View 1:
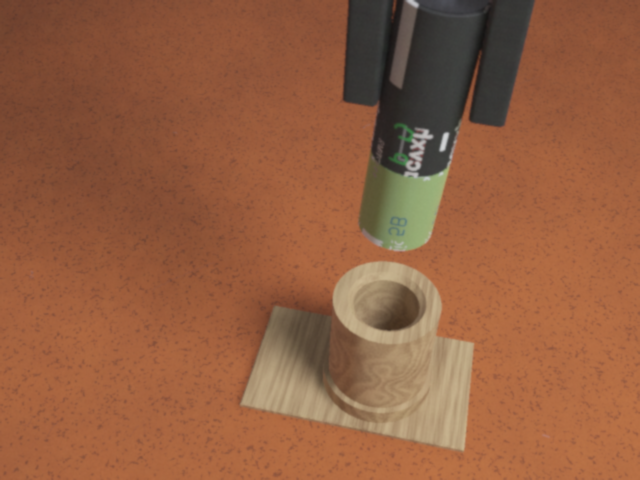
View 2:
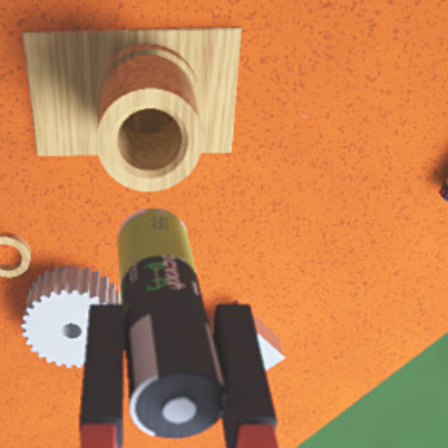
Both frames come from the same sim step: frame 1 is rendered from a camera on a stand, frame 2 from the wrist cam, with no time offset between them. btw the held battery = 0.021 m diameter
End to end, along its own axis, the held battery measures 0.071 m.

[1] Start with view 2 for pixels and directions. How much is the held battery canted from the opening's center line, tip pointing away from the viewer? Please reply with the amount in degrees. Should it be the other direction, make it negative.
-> 1

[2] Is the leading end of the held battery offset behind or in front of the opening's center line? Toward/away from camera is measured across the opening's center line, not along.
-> behind

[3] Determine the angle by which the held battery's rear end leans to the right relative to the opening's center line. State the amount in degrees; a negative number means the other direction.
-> 4

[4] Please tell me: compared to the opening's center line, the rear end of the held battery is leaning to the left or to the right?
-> right
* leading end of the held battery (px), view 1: [394, 225]
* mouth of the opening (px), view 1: [387, 300]
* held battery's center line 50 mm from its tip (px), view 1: [428, 71]
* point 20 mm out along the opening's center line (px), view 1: [392, 258]
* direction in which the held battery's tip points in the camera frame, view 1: [-0.09, 0.71, 0.70]
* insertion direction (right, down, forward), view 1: [-0.03, 0.71, 0.70]
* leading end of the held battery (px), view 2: [151, 239]
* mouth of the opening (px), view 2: [149, 142]
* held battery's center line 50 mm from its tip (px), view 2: [169, 346]
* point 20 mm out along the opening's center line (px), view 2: [150, 168]
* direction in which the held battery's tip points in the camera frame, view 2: [-0.06, -0.63, 0.77]
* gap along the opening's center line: 44 mm
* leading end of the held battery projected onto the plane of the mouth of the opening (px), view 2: [148, 172]
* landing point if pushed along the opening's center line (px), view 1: [381, 325]
